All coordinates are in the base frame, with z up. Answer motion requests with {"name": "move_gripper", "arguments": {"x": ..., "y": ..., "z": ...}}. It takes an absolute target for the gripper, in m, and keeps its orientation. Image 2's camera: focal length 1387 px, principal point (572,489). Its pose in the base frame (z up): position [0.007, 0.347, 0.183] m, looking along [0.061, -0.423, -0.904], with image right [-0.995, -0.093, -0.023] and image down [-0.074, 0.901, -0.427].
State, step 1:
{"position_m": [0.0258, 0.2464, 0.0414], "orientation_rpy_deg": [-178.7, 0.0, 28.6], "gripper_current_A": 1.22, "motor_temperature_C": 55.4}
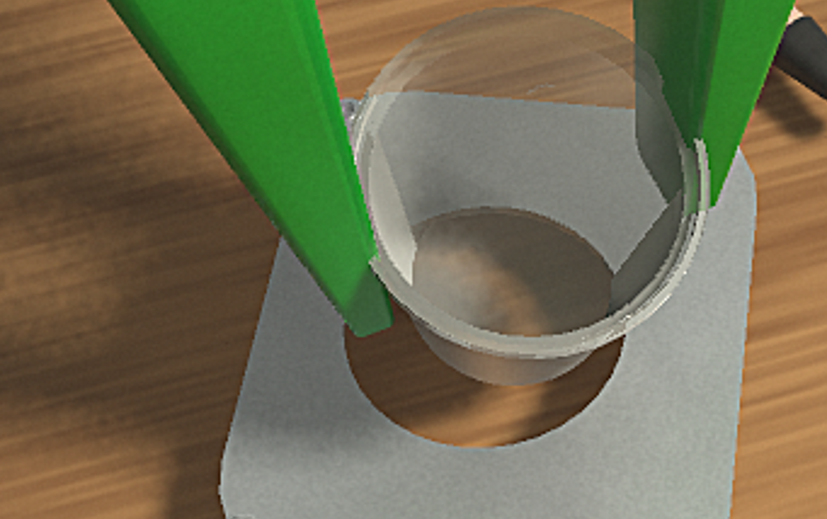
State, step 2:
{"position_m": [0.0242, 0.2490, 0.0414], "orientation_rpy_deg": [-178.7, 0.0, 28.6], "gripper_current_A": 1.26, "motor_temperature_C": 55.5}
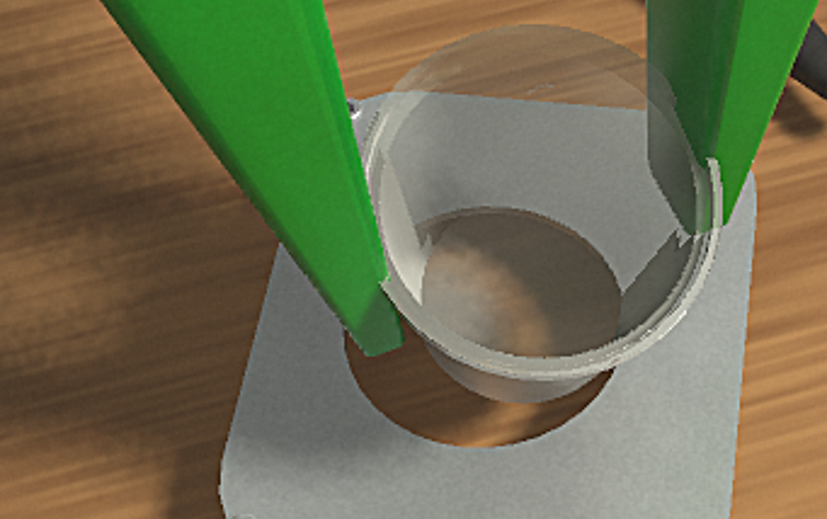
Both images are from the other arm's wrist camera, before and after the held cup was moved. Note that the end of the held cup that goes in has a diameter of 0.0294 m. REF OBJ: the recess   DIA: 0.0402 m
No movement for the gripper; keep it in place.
{"name": "move_gripper", "arguments": {"x": 0.0242, "y": 0.2490, "z": 0.0414}}
